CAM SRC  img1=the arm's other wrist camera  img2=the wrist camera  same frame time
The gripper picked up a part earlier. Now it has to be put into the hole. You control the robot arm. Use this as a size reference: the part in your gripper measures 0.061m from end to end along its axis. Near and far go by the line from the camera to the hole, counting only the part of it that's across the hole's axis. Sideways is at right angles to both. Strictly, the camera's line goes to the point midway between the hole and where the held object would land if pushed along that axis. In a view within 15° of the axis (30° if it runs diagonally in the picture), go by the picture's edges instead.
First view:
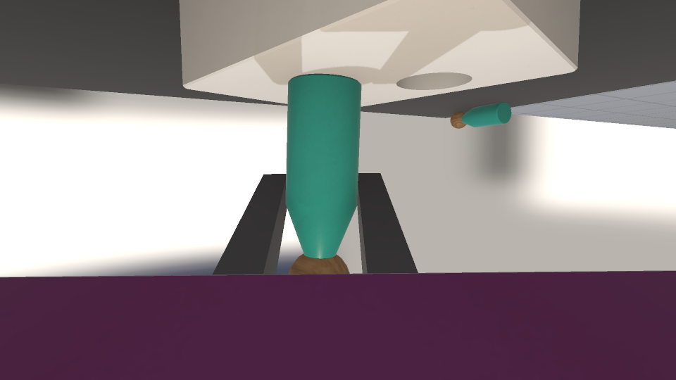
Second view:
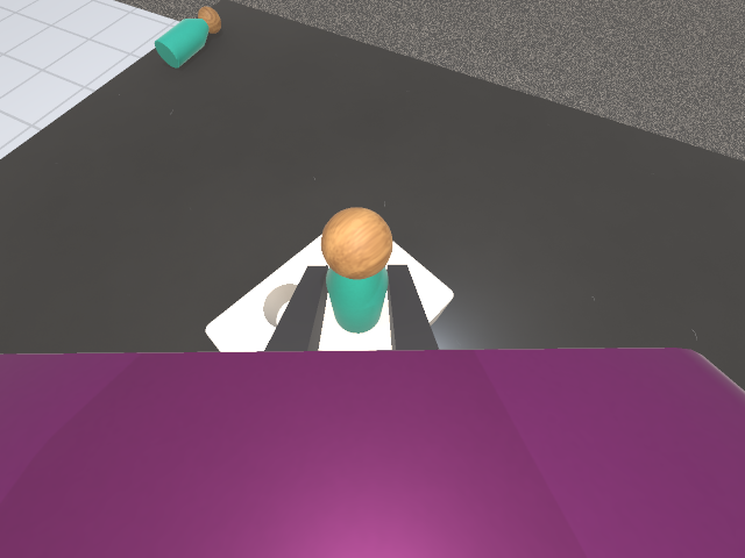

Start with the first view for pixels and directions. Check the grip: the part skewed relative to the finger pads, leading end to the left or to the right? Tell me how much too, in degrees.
Right, 2.4°
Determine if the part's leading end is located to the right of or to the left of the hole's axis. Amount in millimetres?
Left, 28.5 mm
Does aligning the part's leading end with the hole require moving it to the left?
No
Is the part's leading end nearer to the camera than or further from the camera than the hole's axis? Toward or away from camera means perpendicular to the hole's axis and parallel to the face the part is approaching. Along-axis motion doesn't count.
Nearer
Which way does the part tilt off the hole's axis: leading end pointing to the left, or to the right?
Right
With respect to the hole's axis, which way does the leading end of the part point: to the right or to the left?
Right
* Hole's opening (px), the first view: x=433, y=82
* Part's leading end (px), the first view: x=325, y=82
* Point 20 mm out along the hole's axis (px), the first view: x=432, y=156
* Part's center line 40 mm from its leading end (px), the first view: x=320, y=233
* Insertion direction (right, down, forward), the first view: [-0.01, -1.00, -0.07]
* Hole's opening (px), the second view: x=287, y=305
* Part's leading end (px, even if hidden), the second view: x=357, y=310
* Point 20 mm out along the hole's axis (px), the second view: x=271, y=287
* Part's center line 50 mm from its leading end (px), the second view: x=357, y=250
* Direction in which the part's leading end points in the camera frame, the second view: [-0.04, 0.40, 0.92]
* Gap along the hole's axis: 0.5 mm
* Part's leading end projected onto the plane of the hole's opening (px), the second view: x=357, y=310
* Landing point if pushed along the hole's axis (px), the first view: x=325, y=80
